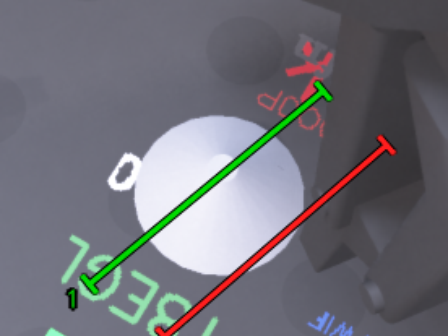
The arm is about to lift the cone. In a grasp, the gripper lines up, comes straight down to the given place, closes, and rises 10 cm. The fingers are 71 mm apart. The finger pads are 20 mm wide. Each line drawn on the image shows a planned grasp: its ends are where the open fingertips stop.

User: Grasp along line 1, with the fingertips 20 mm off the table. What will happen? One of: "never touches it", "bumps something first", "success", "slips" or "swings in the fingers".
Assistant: never touches it
